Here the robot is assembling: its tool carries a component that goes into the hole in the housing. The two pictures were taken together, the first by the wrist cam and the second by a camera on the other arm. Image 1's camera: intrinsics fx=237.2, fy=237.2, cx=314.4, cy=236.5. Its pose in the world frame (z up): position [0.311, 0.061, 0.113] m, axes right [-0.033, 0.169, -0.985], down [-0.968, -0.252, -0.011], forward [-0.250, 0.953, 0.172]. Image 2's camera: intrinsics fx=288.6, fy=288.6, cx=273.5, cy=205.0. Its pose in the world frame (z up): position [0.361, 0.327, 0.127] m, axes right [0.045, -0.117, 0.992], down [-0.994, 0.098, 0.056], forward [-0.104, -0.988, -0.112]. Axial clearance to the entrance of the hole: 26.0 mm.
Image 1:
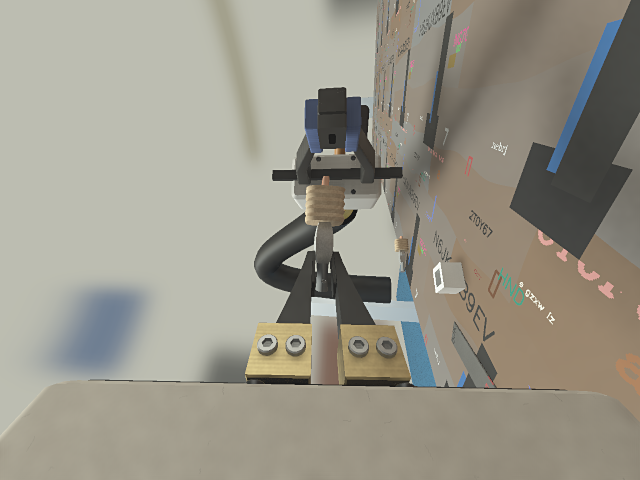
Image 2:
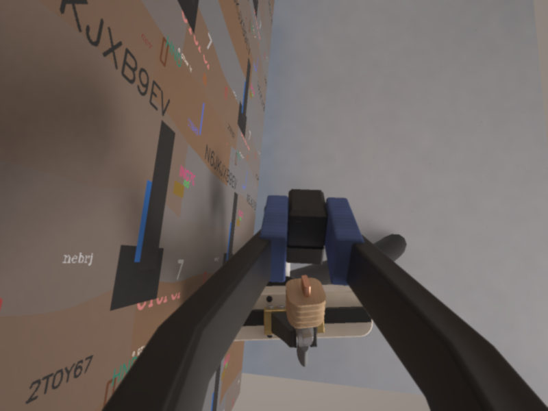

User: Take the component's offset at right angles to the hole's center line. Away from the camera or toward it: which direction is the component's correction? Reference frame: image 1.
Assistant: Away from the camera.
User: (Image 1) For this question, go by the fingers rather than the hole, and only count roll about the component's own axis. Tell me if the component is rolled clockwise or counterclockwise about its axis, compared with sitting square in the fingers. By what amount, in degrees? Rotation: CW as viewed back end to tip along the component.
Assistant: Clockwise, 4 deg
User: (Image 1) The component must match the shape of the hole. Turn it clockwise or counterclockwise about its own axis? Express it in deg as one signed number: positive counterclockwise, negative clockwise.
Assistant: 10
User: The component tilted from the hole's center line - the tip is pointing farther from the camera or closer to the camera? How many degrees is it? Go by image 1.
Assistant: Closer, 2 deg
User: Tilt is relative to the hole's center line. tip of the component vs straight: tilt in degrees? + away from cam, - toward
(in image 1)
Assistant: -2°
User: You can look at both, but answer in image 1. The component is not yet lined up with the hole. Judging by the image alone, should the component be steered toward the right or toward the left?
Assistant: Toward the right
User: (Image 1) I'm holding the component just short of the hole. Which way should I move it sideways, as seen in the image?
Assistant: Right.
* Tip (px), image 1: (325, 178)
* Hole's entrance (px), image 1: (332, 139)
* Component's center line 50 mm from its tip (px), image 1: (322, 278)
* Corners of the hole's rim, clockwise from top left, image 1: (328, 134), (335, 133), (336, 143), (329, 144)
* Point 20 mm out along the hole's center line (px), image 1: (331, 173)
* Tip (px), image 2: (305, 280)
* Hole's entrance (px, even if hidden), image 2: (303, 247)
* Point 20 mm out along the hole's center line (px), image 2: (300, 282)
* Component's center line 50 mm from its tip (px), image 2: (302, 348)
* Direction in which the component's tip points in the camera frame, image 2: [-0.01, -0.90, -0.44]
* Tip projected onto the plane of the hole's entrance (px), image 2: (309, 238)
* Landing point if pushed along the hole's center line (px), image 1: (326, 131)
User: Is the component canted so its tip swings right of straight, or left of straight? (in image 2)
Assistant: Left
